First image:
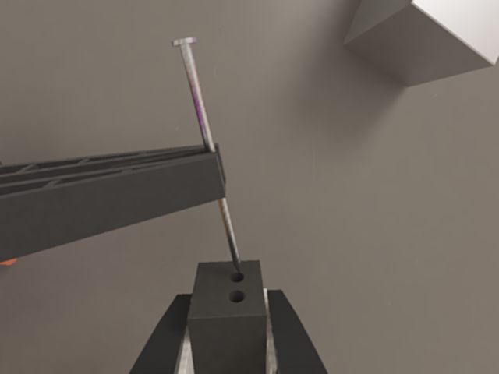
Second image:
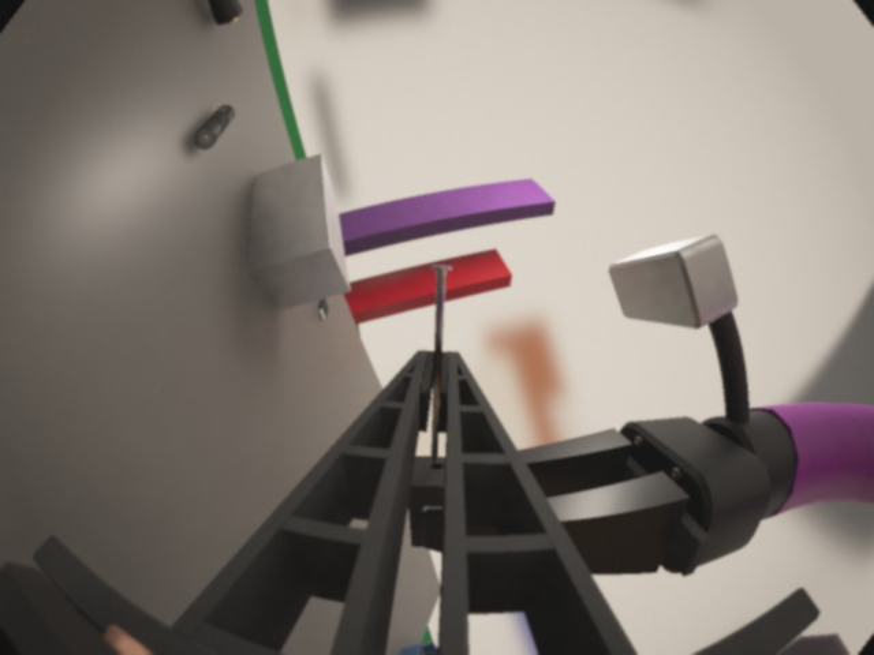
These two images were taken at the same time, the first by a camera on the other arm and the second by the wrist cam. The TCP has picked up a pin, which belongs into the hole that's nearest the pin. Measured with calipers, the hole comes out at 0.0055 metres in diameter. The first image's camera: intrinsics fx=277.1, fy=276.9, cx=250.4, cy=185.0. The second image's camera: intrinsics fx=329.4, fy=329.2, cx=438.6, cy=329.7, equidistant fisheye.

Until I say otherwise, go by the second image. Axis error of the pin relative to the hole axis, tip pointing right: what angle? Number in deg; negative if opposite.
-3
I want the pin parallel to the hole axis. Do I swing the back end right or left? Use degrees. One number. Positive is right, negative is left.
-3
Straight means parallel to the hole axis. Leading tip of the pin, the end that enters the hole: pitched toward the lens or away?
Away
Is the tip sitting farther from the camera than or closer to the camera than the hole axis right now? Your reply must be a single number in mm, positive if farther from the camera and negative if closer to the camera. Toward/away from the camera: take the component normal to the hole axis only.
1.2
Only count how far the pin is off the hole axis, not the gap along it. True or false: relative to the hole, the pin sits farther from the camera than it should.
True
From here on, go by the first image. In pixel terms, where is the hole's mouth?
(236, 277)
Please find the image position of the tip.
(239, 273)
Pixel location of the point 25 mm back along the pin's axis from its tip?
(225, 214)
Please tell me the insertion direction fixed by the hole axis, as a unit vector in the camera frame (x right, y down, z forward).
[0.01, 0.93, 0.37]
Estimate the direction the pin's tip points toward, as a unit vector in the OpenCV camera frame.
[0.16, 0.89, 0.42]
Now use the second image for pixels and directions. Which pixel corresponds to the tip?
(434, 463)
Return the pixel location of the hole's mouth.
(436, 466)
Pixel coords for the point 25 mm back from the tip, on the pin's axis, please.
(436, 408)
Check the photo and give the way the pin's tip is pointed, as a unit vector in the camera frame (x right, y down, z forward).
[-0.03, 0.96, 0.26]
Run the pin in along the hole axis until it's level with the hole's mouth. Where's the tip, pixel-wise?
(434, 464)
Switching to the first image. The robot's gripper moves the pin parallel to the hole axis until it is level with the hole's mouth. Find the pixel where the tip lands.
(239, 275)
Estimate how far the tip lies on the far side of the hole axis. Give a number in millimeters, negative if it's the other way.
1.0
